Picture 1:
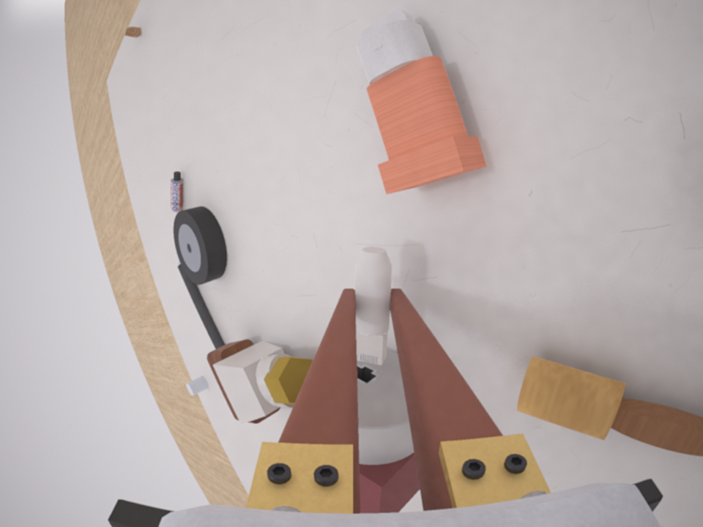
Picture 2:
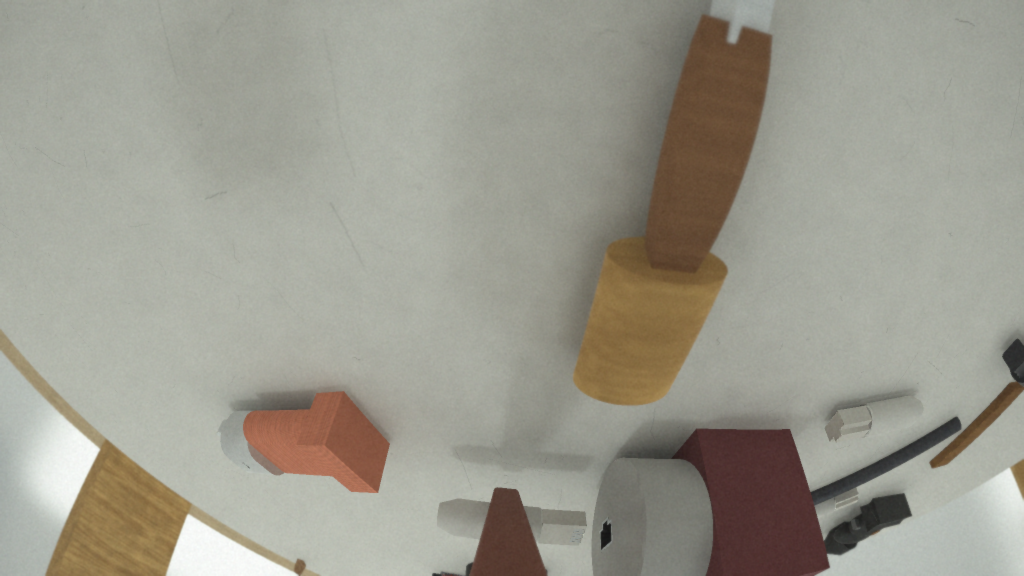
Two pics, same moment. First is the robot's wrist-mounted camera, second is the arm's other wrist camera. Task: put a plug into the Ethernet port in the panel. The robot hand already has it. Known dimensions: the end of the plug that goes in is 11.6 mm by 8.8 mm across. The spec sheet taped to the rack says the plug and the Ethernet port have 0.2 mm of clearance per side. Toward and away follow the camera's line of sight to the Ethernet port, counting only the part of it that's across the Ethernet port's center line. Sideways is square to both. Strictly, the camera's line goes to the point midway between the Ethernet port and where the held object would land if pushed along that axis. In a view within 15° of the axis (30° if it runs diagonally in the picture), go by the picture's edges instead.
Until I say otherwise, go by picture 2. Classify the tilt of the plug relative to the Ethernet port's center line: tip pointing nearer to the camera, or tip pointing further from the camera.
nearer

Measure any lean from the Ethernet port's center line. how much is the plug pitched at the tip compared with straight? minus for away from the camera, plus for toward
+2°

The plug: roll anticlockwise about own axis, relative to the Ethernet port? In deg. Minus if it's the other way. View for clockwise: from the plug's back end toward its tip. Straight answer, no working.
+20

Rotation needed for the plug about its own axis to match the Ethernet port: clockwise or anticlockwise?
clockwise

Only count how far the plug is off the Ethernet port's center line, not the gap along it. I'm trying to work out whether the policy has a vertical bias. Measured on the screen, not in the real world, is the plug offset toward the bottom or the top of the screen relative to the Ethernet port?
Top

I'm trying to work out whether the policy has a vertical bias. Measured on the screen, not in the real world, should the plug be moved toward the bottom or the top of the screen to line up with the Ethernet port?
Bottom

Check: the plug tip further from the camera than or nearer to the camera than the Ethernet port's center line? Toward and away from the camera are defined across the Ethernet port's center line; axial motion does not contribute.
nearer

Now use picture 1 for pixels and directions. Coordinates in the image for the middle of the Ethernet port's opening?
(361, 374)

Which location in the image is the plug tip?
(371, 358)

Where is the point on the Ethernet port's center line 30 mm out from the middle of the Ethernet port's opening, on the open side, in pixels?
(362, 316)

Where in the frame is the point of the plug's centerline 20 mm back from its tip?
(372, 318)

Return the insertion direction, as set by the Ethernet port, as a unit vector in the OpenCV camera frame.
[-0.01, 0.93, 0.37]

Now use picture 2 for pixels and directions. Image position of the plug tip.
(582, 528)

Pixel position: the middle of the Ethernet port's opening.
(605, 536)

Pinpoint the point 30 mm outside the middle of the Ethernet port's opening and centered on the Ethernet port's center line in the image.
(522, 532)

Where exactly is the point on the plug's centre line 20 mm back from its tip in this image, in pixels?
(524, 525)

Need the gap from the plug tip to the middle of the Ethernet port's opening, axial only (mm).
9.7

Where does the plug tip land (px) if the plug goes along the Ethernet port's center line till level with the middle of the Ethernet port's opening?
(609, 529)

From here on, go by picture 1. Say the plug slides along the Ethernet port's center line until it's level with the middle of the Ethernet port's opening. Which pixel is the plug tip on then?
(370, 376)

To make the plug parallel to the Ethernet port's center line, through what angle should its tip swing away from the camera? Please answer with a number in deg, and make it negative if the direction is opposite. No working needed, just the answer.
+2

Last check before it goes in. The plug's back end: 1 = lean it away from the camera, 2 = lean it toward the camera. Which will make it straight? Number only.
2

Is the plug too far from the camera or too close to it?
Too close to the camera, by 1.4 mm.

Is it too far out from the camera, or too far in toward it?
Too far in toward the camera, 1.4 mm.
